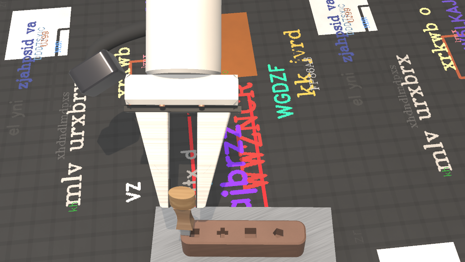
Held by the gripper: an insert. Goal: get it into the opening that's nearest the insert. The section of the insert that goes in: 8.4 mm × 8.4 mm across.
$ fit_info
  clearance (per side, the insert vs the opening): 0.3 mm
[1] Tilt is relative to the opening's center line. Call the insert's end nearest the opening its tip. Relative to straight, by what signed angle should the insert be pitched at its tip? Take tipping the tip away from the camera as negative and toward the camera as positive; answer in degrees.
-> -5°

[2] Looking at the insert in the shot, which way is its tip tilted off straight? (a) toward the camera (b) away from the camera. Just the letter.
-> a

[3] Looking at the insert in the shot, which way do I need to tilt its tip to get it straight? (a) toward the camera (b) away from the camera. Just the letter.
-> b

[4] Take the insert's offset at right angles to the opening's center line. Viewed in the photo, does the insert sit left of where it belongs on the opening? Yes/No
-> Yes

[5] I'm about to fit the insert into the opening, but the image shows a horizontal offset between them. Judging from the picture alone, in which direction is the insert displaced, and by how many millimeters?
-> Left, 7.7 mm.
